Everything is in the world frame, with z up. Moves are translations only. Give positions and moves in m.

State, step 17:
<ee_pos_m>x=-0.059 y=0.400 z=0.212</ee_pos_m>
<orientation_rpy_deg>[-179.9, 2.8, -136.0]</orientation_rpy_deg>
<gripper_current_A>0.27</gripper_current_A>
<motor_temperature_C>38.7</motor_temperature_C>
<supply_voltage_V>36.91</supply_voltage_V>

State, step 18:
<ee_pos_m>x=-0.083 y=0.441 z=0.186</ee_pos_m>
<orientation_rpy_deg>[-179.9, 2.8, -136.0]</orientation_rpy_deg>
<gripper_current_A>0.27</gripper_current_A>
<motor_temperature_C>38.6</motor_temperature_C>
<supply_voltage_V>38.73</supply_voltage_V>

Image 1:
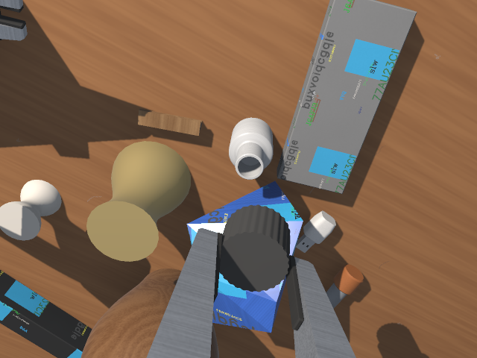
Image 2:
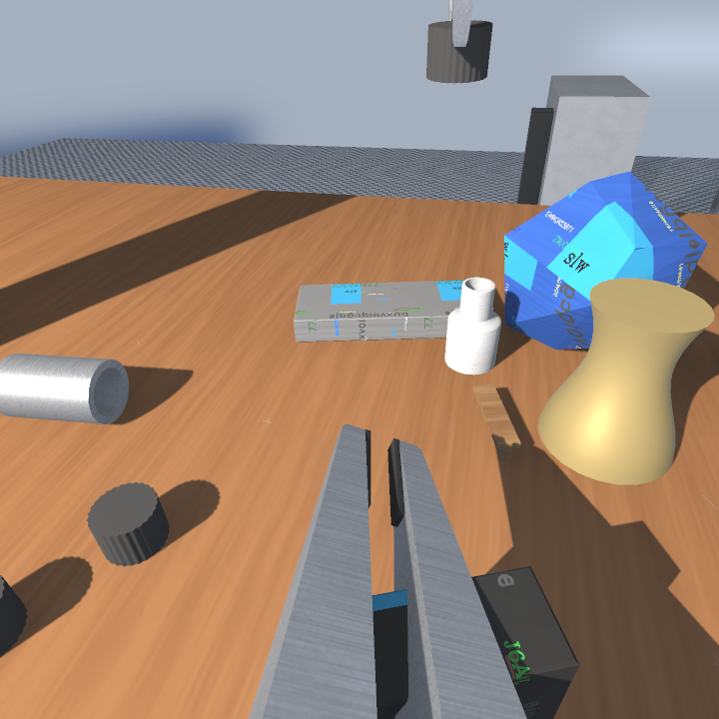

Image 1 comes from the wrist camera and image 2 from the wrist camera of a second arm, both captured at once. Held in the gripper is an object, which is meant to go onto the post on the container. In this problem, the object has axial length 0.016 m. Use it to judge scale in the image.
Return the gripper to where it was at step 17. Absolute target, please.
x=-0.059 y=0.400 z=0.212
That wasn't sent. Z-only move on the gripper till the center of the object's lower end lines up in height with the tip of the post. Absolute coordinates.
x=-0.083 y=0.441 z=0.102
